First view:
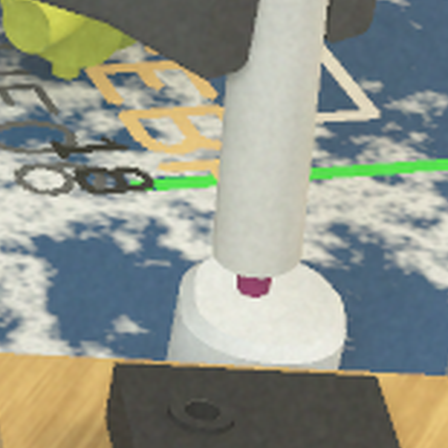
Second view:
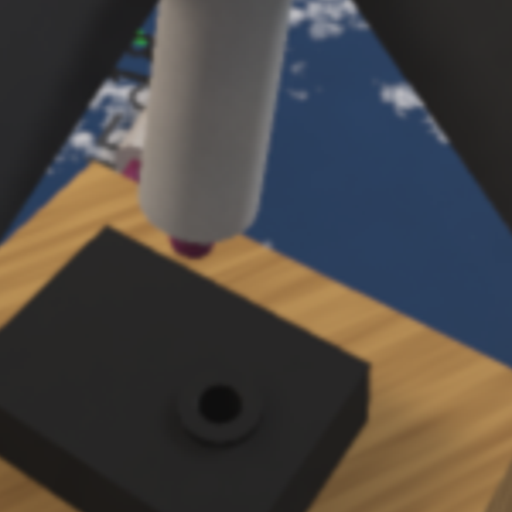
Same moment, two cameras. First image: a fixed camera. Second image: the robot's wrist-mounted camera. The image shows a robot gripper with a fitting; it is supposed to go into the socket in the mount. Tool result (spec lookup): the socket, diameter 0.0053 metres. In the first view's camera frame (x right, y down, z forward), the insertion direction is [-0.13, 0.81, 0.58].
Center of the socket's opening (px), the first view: (202, 410)
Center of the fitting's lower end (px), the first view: (253, 287)
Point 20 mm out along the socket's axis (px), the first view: (224, 296)
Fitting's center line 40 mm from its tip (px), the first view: (275, 56)
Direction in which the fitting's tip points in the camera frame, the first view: [-0.03, 0.75, 0.66]
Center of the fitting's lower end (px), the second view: (191, 242)
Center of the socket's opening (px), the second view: (220, 403)
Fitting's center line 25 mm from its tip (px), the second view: (217, 60)
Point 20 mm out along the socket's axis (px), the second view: (216, 277)
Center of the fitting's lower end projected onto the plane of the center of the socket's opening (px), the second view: (197, 382)
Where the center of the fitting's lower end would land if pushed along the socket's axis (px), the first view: (228, 414)
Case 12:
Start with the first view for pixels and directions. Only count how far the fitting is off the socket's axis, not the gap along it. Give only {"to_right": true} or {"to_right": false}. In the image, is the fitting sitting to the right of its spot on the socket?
{"to_right": true}
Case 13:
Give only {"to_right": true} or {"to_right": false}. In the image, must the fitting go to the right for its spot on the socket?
{"to_right": false}
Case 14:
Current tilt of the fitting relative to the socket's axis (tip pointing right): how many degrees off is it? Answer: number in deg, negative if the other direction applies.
5
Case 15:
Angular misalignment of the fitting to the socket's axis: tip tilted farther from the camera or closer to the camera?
Farther
